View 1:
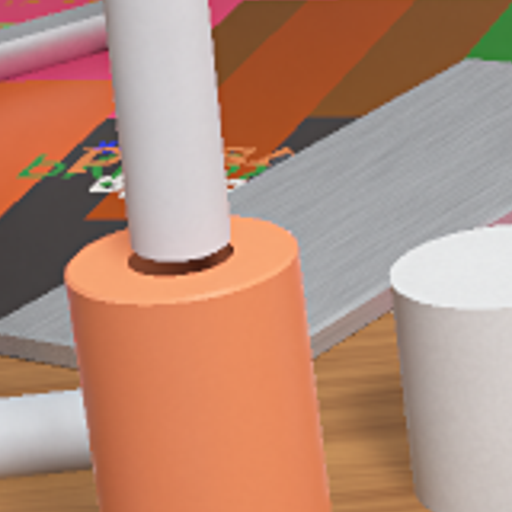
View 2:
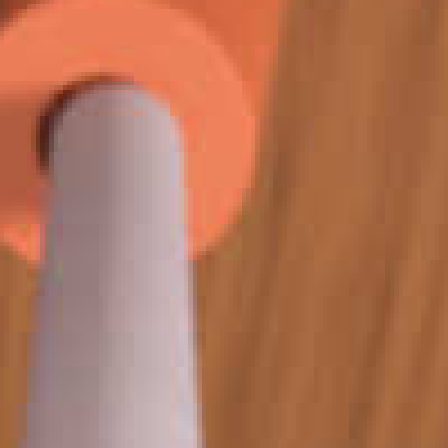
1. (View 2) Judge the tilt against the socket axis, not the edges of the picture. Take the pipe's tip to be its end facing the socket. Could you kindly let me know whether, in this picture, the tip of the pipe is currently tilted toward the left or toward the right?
The tip is tilted toward the left.
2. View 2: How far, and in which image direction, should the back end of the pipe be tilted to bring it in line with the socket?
4° to the left
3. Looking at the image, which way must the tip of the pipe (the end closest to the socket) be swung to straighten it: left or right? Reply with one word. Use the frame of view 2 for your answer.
right
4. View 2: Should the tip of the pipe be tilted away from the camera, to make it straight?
No
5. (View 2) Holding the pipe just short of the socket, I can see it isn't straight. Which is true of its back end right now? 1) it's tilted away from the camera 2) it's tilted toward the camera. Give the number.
2
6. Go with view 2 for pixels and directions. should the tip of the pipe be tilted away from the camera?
no
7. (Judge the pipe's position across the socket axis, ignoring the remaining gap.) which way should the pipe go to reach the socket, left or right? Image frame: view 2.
left
